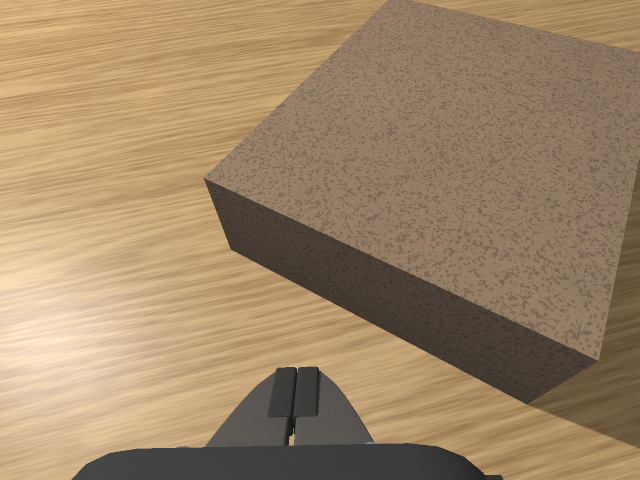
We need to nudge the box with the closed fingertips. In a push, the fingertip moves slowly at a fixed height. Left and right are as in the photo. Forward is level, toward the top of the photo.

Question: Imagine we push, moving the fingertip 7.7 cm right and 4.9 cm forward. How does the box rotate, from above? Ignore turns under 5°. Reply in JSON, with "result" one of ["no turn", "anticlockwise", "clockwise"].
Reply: {"result": "anticlockwise"}

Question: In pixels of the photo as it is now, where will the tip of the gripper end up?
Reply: [507, 243]

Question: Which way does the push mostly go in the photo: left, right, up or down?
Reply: right

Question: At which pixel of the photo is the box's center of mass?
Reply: [444, 153]

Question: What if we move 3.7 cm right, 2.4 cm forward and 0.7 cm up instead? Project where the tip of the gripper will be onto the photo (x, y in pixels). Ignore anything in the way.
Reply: [410, 296]

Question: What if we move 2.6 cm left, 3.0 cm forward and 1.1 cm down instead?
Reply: [232, 305]

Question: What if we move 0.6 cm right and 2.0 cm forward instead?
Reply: [317, 315]
